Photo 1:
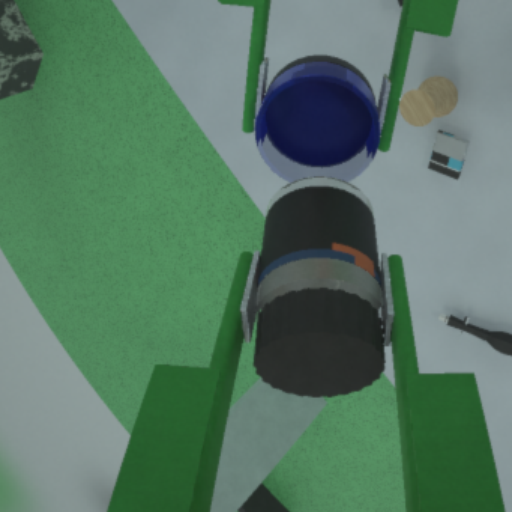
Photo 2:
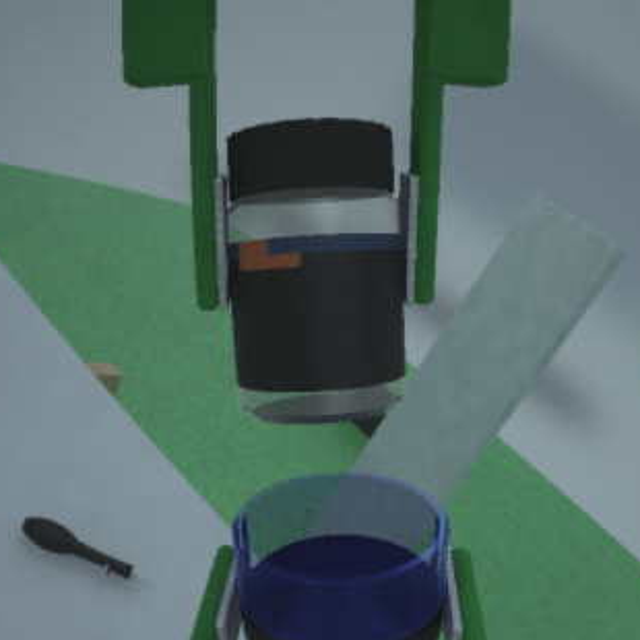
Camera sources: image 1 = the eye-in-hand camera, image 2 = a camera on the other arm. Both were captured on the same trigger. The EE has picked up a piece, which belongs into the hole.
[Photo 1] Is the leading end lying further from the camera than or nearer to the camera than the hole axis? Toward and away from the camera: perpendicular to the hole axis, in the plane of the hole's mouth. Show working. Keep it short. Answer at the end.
Photo 1: leading end at (319, 214), hole at (317, 135)
Photo 2: leading end at (323, 407), hole at (340, 519)
Let g be the gap along the axis, d the offset away from photo 1's camera, and s the offset to the right in photo 1
s ≈ 2.8 mm
In photo 1 it looks 23.7 mm out along the axis: 0.41 g + 0.91 d - 0.02 s = 23.7
In photo 2 it looks 22.0 mm out along the axis: 0.86 g + 0.51 d - 0.01 s = 22.0
Solving: g = 13.8 mm, d = 19.9 mm
Answer: further
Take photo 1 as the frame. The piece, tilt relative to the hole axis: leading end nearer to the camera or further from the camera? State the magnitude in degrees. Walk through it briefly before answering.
If it were straight, the piece would be seen about 33° from end-on
It's seen about 42° from end-on
Its back end leans 42 - 33 = 9° further from the camera, so its leading end points nearer to the camera
Answer: nearer, 9°
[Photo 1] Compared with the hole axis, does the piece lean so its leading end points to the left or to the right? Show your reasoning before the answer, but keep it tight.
Leading end at (319, 214)
50 mm back along its center line: (319, 357)
If it were straight, that would be at (312, 337)
The difference has a component of 8.8 px to the right
At about 4.33 px/mm, that's 8.8 / 4.33 = 2.0 mm
Its back end leans asin(2.0 / 50) = 2° that way, so its leading end points to the left
Answer: left
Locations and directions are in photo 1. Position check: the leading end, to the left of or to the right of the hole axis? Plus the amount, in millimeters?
right, 2.8 mm
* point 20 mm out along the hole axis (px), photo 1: (314, 165)
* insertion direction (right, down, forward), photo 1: [0.00, -0.56, 0.83]
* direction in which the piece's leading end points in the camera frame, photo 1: [-0.03, -0.69, 0.73]
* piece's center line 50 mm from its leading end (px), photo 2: (309, 149)
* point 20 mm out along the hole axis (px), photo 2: (339, 415)
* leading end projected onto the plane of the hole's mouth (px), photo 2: (324, 470)
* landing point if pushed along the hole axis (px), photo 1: (321, 191)
